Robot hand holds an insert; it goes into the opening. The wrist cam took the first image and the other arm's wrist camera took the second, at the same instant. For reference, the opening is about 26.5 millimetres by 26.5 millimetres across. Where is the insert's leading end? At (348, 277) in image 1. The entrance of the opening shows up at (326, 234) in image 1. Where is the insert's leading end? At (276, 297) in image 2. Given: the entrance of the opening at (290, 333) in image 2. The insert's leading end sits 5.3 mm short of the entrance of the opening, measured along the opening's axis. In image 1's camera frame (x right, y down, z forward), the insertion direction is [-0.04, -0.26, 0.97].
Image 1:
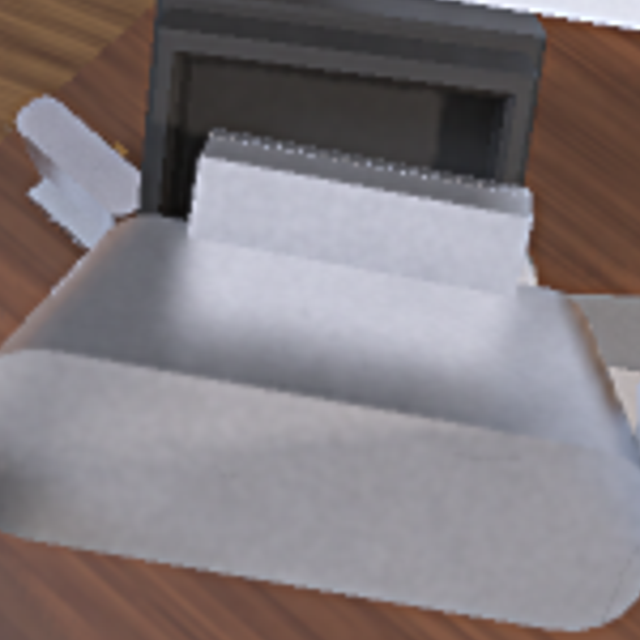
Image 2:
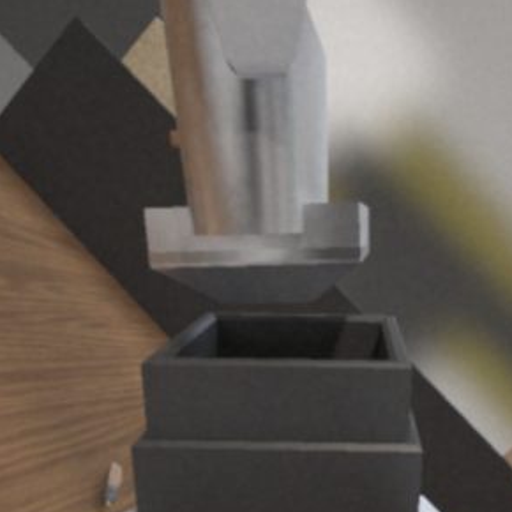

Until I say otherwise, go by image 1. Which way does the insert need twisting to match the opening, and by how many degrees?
Counterclockwise, 3.4°
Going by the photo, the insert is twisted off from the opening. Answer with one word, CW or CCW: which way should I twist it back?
CCW
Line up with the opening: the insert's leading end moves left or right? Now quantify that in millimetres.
Left, 2.2 mm
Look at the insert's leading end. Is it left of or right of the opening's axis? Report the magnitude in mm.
Right, 2.2 mm
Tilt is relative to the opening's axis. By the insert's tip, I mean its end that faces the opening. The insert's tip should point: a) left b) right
a
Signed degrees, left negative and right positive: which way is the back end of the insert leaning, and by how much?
-2.1°
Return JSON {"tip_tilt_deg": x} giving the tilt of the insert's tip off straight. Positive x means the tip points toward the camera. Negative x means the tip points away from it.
{"tip_tilt_deg": 2.4}
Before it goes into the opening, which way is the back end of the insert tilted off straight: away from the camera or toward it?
The back end is tilted 2.4° away from the camera.
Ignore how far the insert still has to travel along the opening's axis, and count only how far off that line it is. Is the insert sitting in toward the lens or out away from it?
out
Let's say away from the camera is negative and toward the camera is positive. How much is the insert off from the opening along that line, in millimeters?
-1.5 mm
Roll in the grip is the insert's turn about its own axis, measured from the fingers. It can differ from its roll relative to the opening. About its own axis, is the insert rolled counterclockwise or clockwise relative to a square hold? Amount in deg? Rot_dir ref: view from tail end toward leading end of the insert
Clockwise, 11.4 degrees
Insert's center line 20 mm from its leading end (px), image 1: (328, 395)
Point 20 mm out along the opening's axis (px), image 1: (314, 329)
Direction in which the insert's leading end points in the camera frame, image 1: [0.00, -0.29, 0.96]
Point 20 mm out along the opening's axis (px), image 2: (287, 181)
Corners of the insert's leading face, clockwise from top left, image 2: (224, 303), (245, 293), (322, 292), (312, 302)
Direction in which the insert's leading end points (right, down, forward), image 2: [0.03, 0.96, 0.26]
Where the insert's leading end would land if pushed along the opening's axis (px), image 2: (277, 337)
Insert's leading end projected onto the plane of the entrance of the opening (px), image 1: (350, 254)
